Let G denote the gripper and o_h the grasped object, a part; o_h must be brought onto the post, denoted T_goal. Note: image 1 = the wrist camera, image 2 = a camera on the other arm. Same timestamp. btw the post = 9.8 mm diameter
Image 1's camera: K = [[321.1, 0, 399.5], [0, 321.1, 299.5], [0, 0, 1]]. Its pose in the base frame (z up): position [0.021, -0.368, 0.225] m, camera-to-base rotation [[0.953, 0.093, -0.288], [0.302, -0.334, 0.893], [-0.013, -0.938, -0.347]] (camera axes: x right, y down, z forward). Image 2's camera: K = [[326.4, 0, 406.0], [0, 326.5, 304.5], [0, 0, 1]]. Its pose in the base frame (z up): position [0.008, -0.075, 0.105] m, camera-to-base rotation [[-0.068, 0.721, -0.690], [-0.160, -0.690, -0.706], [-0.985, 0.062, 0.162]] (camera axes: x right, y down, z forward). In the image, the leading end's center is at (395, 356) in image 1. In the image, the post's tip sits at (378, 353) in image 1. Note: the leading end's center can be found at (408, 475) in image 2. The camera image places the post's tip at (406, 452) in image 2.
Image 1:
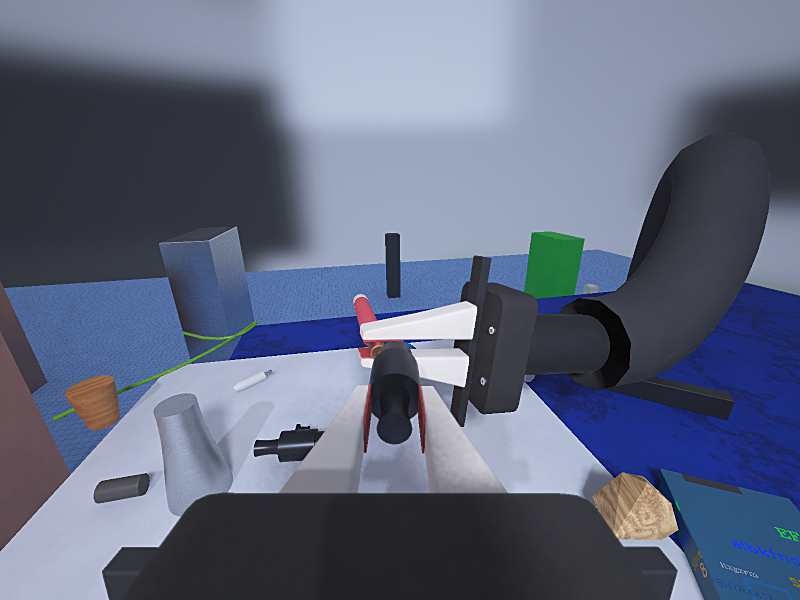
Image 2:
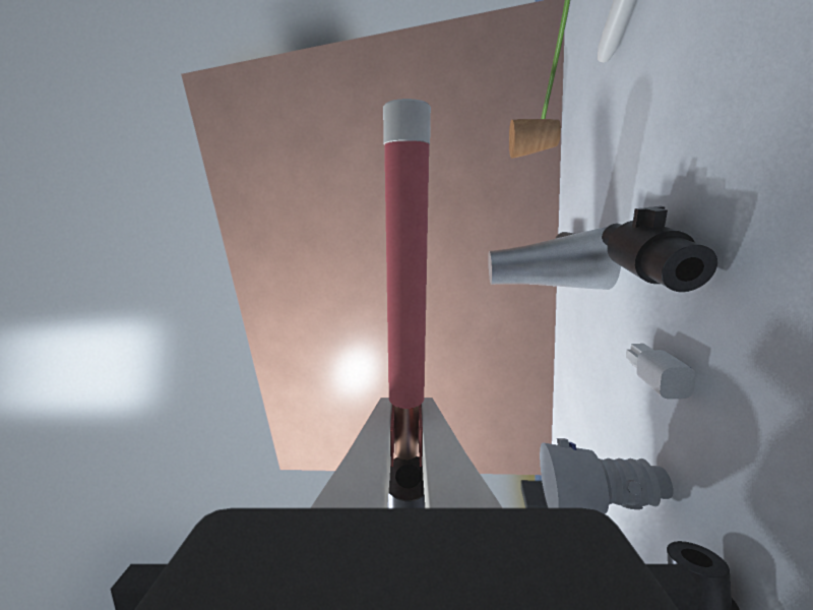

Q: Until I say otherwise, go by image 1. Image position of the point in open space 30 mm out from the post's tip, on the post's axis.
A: (387, 377)

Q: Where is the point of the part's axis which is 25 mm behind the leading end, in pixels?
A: (395, 376)

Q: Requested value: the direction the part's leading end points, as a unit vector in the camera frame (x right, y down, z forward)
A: [-0.01, -0.23, 0.97]

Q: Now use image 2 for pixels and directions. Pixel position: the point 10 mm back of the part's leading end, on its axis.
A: (408, 491)

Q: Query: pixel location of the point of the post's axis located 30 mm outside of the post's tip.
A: (406, 507)

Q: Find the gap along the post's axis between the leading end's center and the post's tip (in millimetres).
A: 3.3

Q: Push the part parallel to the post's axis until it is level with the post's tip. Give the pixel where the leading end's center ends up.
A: (408, 469)

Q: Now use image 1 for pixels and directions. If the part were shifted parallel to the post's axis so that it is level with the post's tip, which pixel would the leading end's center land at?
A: (394, 354)

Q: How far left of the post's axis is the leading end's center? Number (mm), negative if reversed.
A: -7.9

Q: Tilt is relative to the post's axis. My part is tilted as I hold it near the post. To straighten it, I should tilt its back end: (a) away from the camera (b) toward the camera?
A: a

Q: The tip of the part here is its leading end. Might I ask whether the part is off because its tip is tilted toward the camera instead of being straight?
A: No

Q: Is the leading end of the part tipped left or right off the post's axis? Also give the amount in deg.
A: 10° right

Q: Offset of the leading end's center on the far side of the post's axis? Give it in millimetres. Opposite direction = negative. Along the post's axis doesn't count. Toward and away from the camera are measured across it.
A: 4.6

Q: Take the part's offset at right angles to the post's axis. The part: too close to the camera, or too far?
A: Too far

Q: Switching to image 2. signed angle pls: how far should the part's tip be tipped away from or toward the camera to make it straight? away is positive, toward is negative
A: +11°

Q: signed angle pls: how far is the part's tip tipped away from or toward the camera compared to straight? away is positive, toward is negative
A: -11°
